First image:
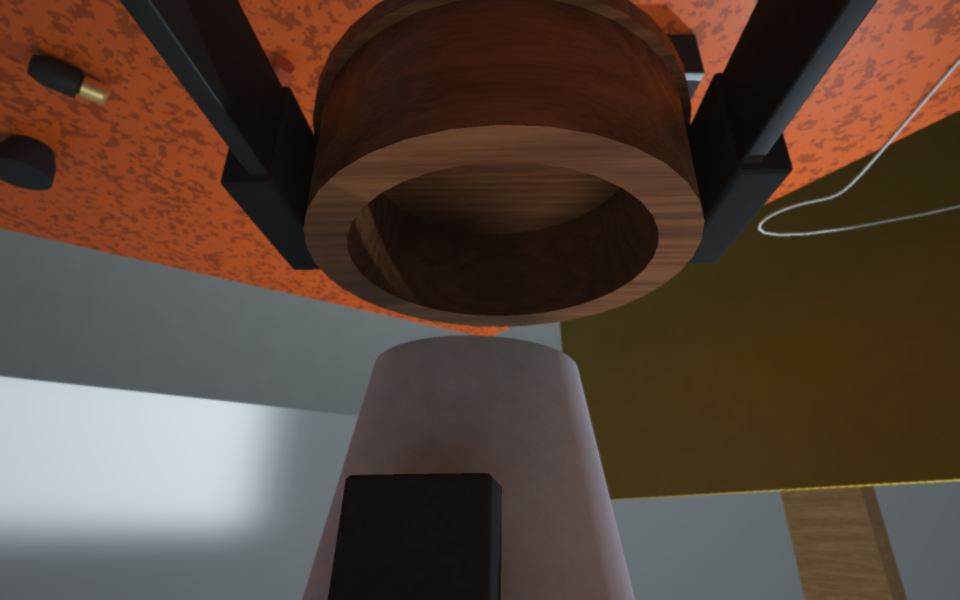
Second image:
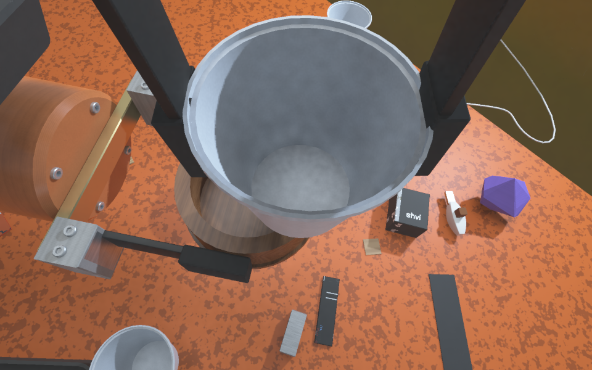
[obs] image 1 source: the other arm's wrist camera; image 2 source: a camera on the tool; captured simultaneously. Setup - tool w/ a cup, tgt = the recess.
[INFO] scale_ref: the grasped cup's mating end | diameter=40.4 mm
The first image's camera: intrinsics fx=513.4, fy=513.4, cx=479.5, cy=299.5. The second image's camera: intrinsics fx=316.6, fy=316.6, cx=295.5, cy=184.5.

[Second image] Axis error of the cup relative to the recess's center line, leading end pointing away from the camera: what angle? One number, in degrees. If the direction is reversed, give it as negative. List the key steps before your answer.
If it were straight, the cup would be seen about 25° from end-on
It's seen about 24° from end-on
Its back end leans 25 - 24 = 1° towards the camera, so its leading end points away from the camera
Answer: 1
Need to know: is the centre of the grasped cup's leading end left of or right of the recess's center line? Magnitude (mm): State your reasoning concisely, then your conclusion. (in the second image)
Leading end at (300, 187), recess at (250, 180)
Gap along the axis ≈ 13.6 mm
Pushed straight in, it lands at (298, 201)
Its miss has a component of 47.9 px right
Scale that way ≈ 2.3 px/mm
Offset = 47.9 / 2.3 = 20.8 mm
Answer: right, 20.8 mm
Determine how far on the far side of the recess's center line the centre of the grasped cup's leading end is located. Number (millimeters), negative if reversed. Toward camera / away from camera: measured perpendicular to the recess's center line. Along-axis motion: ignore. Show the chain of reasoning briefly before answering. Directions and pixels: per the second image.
The second image: leading end at (300, 187), recess at (250, 180)
The first image: leading end at (476, 372), recess at (501, 259)
Let g be the gap along the axis, d the offset away from the second image's camera, and s the offset to the right in the second image
s ≈ 20.9 mm
In the second image it looks -5.8 mm out along the axis: 0.45 g + 0.88 d - 0.15 s = -5.8
In the first image it looks 22.6 mm out along the axis: 0.88 g - 0.1 d + 0.46 s = 22.6
Solving: g = 13.6 mm, d = -10.0 mm
Answer: -10.0
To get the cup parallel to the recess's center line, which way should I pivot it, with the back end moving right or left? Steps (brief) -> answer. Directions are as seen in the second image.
Leading end at (300, 187)
50 mm back along its center line: (308, 106)
If it were straight, that would be at (315, 104)
The difference has a component of 7.2 px left
At about 3.97 px/mm, that's 7.2 / 3.97 = 1.8 mm
Its back end leans asin(1.8 / 50) = 2° that way, so its leading end points right
Answer: right
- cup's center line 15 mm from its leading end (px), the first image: (474, 448)
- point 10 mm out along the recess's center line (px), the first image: (501, 313)
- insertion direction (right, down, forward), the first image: [0.00, -0.92, 0.40]
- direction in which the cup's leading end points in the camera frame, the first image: [0.02, -0.90, 0.43]
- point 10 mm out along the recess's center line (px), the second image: (248, 169)
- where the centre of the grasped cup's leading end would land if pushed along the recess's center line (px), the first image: (476, 310)
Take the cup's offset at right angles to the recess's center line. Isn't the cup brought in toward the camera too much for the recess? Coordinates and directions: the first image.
No
